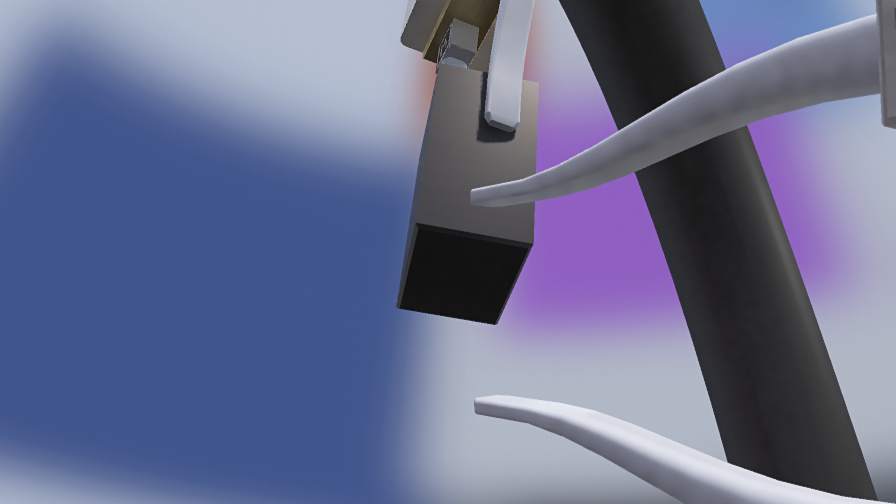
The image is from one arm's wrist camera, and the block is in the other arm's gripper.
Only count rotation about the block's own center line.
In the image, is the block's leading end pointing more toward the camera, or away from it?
Toward
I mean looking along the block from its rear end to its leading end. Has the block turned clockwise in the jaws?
Yes
